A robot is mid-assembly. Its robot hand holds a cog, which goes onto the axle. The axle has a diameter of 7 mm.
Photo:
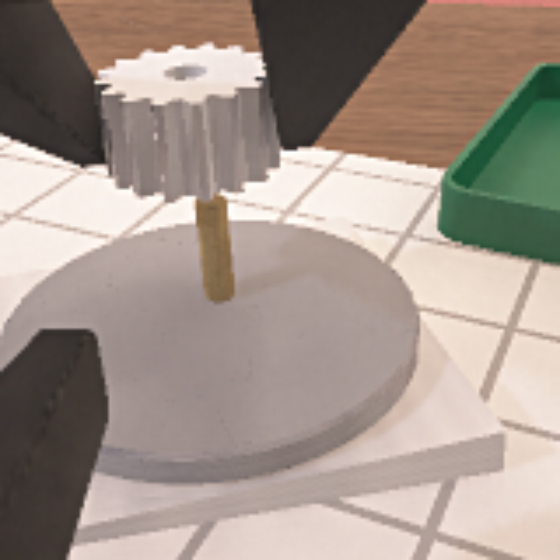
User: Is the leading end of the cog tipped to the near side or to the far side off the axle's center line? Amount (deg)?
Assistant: 0 degrees
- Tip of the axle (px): (210, 198)
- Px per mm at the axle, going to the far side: 2.1
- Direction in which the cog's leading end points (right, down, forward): [0.06, 0.85, 0.52]
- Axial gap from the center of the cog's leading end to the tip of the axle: 8.4 mm
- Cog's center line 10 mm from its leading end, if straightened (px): (189, 117)
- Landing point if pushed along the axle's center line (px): (199, 200)
